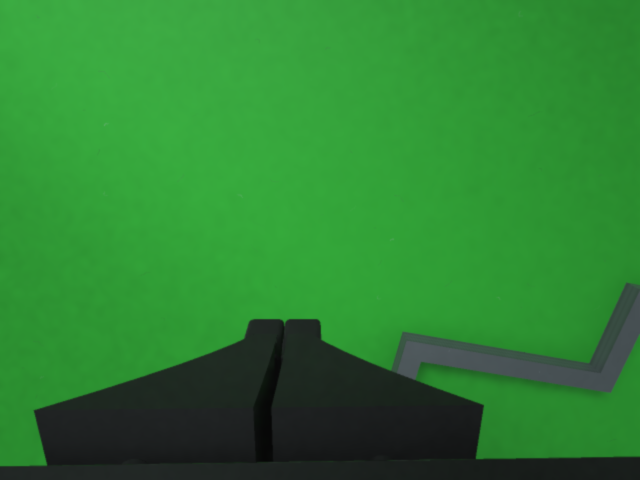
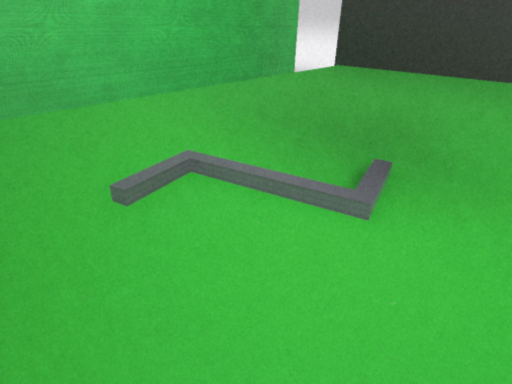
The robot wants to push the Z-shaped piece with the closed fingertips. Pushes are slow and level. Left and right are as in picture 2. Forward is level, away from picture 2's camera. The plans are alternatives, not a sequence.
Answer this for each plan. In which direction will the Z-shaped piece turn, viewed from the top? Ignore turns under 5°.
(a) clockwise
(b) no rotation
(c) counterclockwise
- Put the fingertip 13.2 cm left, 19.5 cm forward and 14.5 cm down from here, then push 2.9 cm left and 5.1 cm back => c
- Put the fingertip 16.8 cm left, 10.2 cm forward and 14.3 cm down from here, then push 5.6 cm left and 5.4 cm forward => a
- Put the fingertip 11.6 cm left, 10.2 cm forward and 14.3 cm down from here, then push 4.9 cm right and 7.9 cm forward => c
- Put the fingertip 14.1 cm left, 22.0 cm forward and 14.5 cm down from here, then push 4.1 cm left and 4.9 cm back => c
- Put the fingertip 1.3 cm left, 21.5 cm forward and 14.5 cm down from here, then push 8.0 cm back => a
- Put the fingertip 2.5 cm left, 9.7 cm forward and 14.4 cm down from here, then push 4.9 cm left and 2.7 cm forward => b
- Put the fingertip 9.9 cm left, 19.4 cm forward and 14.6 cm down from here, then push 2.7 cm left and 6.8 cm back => c
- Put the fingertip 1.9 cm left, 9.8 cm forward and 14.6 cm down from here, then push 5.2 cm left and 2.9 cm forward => b
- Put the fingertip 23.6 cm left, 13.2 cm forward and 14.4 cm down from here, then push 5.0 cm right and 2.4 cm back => c
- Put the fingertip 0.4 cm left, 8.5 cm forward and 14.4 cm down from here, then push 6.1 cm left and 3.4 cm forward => b
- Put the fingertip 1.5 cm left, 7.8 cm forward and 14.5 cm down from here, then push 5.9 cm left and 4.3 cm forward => b
